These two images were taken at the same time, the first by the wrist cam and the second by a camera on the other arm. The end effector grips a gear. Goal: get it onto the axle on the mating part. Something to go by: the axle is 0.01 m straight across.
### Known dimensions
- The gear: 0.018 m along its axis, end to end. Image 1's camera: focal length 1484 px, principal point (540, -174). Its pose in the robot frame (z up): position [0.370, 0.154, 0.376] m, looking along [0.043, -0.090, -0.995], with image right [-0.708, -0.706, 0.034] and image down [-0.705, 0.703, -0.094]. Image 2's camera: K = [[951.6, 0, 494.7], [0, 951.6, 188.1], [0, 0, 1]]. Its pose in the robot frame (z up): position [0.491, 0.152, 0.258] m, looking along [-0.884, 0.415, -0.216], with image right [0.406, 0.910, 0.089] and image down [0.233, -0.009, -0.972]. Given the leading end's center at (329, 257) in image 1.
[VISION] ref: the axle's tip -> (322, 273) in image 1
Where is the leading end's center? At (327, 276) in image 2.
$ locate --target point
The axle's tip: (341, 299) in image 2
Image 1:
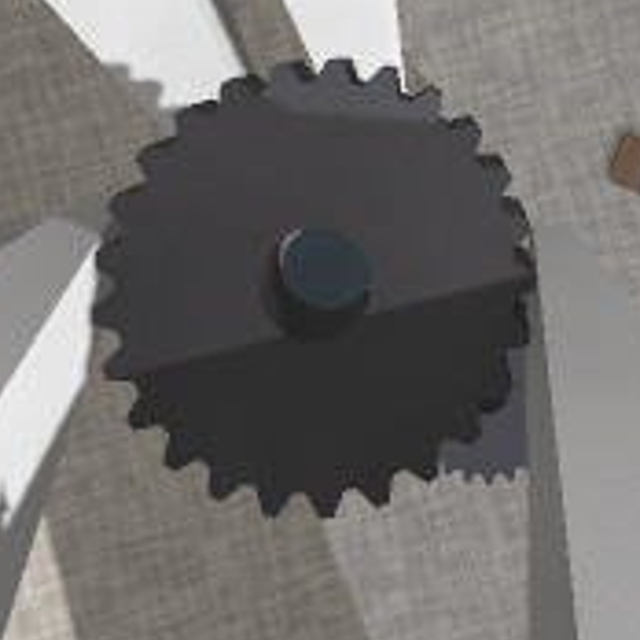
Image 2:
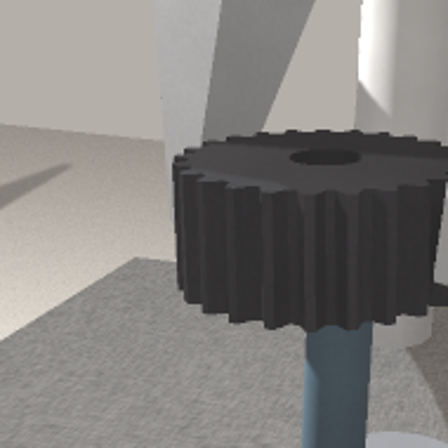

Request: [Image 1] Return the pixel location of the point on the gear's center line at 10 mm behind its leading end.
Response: (322, 271)
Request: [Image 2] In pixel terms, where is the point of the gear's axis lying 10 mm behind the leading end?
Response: (326, 210)
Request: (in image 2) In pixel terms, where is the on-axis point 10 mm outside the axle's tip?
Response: (344, 236)
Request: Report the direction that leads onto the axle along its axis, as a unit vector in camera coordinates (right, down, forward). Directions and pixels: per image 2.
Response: [-0.09, 0.96, 0.27]
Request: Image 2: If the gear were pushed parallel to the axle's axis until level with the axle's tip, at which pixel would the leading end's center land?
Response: (325, 302)
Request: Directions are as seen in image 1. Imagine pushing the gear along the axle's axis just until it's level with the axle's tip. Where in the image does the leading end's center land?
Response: (334, 251)
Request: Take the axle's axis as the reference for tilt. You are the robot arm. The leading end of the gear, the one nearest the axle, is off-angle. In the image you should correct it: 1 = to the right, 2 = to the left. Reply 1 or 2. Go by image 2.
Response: 2
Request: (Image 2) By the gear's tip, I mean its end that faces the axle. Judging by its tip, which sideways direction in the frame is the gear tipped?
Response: Right
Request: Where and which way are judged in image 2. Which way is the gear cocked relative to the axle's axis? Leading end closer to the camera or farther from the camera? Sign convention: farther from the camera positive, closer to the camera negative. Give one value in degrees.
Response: -2
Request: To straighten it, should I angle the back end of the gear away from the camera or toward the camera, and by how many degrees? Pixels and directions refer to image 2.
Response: Toward the camera, 2 degrees
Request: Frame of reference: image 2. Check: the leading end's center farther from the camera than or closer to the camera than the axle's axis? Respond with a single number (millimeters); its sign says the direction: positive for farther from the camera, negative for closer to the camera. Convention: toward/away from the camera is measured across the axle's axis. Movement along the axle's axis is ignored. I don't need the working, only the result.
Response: -1.4
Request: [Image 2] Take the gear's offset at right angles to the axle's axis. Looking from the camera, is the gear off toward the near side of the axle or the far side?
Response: Near side
